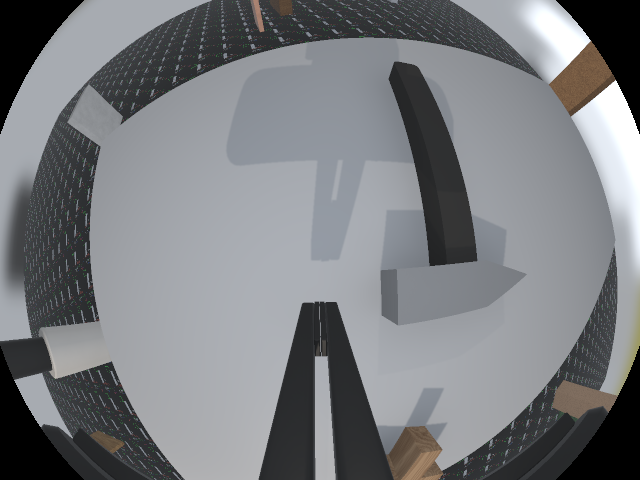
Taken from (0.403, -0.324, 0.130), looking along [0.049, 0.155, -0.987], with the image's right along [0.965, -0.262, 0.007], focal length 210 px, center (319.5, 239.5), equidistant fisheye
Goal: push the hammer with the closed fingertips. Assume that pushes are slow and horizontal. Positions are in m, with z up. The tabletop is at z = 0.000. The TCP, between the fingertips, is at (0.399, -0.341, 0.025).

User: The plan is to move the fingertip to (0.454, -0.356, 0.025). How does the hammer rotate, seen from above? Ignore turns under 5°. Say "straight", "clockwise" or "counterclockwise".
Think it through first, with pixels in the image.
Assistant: The push goes from (319, 309) to (424, 304).
In the image, it goes mostly right.
The center of mass is at (452, 270). Projected to the push's height, it's at (462, 269).
The push's line passes below the center of mass.
Pushing right, below the center of mass, turns it counterclockwise.
Answer: counterclockwise

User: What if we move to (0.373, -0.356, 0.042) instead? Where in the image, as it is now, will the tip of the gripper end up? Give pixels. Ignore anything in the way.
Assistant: (272, 360)

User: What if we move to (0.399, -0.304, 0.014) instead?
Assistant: (302, 243)

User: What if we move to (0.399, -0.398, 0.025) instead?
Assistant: (346, 400)

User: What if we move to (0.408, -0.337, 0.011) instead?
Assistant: (331, 294)

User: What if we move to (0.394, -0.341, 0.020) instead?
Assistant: (309, 310)

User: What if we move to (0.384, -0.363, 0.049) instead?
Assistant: (298, 377)

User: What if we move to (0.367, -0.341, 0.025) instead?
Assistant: (260, 323)

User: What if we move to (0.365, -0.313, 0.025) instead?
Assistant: (241, 272)
